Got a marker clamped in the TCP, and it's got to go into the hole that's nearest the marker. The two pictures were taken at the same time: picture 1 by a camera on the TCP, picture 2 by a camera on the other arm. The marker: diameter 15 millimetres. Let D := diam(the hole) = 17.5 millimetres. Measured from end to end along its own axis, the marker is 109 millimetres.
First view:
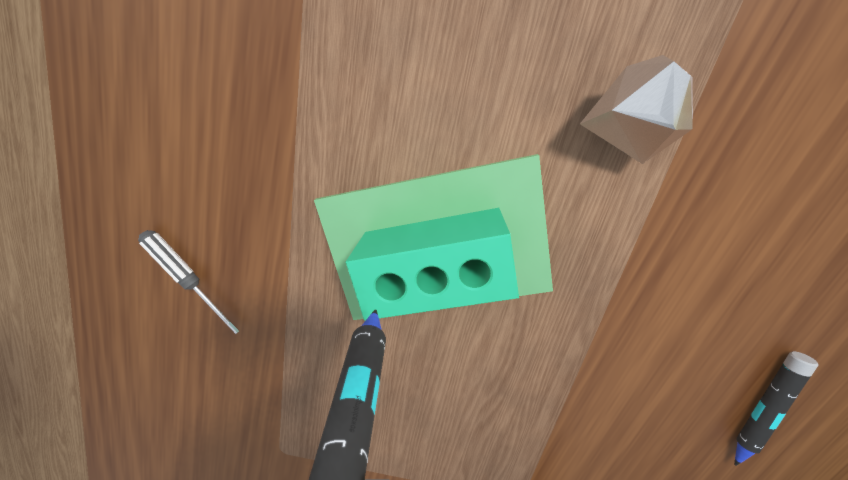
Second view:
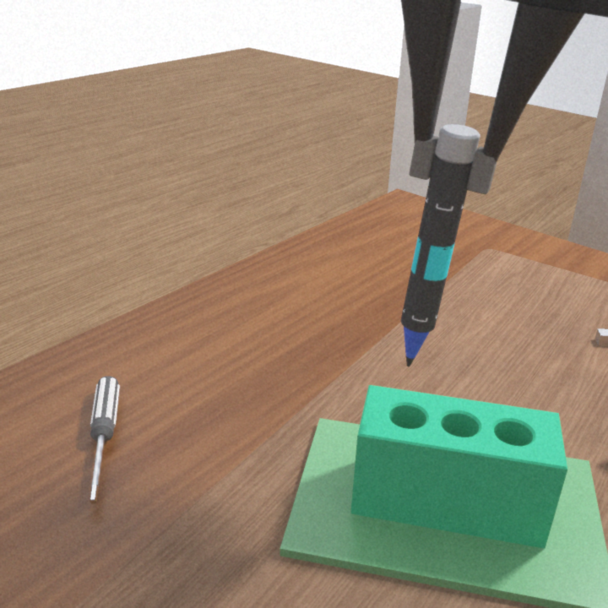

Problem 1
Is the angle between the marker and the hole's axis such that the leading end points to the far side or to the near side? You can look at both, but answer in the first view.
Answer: far side

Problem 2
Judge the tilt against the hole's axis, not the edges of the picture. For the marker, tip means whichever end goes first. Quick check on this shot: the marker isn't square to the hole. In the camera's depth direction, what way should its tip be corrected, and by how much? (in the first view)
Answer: Toward the camera, 2°

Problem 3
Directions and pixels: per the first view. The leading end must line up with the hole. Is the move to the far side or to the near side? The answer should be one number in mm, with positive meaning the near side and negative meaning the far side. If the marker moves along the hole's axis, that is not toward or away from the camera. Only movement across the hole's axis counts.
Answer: 0

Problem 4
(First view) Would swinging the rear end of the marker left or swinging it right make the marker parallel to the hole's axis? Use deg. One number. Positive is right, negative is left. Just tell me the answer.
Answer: -4

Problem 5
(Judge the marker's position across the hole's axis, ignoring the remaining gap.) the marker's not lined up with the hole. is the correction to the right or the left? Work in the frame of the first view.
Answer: to the right

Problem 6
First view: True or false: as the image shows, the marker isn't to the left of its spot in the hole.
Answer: False

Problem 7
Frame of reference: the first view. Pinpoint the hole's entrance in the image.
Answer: [390, 288]

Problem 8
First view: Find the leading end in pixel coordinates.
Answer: [375, 310]

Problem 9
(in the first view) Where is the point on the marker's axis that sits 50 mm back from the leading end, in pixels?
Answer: [358, 384]

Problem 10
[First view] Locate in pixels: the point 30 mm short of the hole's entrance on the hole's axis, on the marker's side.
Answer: [380, 317]

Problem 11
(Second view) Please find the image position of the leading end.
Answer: [408, 365]

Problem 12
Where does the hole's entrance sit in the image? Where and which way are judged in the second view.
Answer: [407, 415]

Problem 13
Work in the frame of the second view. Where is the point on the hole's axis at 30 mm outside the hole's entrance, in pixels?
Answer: [414, 362]

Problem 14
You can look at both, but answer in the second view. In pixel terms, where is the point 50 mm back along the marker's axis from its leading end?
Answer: [429, 269]

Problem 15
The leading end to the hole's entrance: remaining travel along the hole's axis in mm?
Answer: 26 mm

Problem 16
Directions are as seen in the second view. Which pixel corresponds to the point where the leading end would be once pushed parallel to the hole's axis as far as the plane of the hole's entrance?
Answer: [402, 411]

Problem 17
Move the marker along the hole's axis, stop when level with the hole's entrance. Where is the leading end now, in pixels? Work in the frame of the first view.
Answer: [384, 285]

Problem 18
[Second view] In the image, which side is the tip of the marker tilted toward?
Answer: Left

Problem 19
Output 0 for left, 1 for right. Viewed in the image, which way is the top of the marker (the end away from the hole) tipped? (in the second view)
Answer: 1
